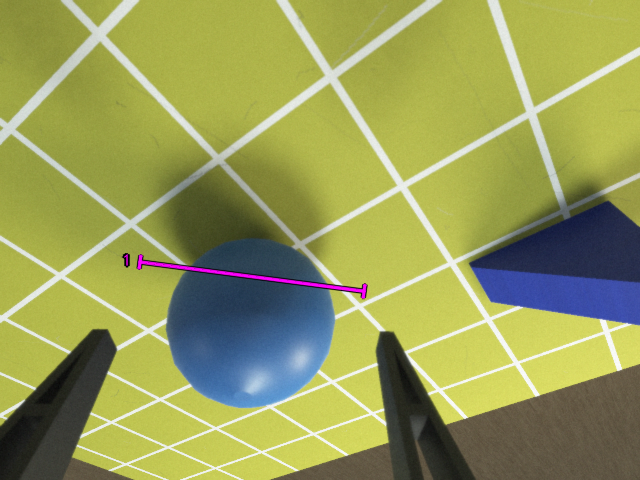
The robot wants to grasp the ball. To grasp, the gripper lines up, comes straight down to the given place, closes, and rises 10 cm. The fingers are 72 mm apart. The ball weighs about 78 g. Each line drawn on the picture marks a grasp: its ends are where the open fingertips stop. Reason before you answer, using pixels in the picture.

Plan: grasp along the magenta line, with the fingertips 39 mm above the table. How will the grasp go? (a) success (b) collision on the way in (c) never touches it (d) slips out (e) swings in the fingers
Open fingertips: [140, 261] and [364, 291]
Way in: clear.
The fingers overlap it by 11 mm from their tips.
They meet a corner or a slope.
That's too steep for friction to hold.
Answer: d
